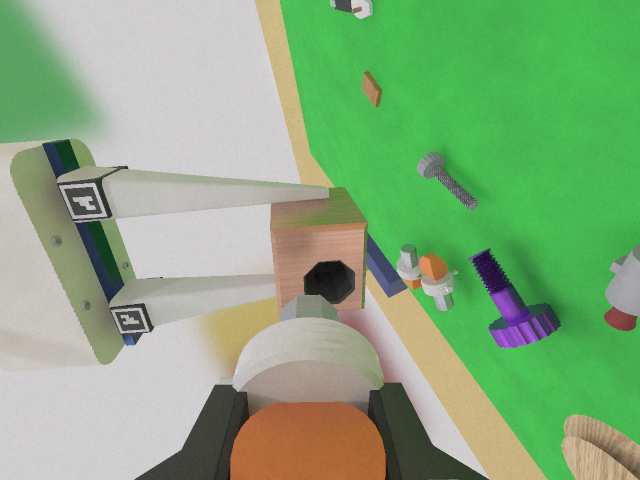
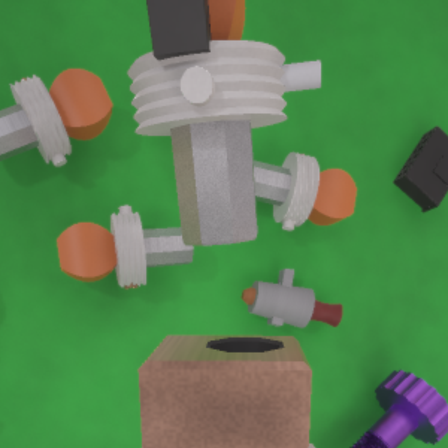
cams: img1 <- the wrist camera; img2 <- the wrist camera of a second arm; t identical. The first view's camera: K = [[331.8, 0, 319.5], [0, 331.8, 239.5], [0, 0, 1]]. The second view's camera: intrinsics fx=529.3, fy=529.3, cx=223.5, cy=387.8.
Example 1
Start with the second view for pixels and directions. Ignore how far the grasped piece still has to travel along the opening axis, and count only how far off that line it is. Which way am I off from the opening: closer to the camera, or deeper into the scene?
Closer to the camera.
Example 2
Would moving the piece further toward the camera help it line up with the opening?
No
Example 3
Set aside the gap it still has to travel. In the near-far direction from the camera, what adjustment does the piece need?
Move it farther from the camera.
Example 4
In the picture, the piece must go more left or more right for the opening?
More right
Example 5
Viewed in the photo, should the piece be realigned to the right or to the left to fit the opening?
Right
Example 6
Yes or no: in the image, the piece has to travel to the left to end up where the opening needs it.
No
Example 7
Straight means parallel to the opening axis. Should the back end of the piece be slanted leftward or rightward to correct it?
It should be slanted rightward.
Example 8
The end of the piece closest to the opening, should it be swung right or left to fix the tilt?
It should be swung left.
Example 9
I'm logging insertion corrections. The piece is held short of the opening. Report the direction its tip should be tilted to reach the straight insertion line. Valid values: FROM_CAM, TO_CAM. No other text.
TO_CAM
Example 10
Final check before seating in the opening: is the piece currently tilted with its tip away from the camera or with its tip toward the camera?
It is tilted with its tip 5° away from the camera.
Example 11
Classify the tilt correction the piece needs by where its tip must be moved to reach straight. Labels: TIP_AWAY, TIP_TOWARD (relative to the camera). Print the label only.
TIP_TOWARD
